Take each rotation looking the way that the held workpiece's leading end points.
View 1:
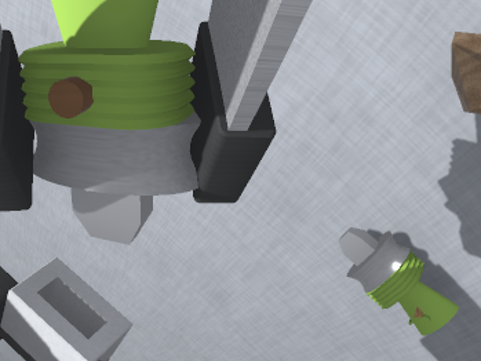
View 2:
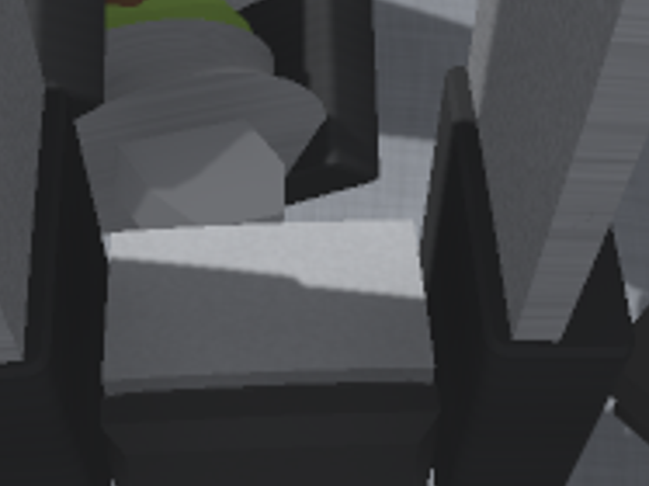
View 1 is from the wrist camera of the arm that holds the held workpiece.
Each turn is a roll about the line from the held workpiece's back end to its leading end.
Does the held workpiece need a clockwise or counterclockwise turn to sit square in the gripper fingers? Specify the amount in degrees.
Counterclockwise, 27 degrees

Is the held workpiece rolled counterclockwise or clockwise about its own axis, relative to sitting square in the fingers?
Clockwise

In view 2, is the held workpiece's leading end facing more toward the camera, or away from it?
Toward

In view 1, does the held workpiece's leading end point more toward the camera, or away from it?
Away
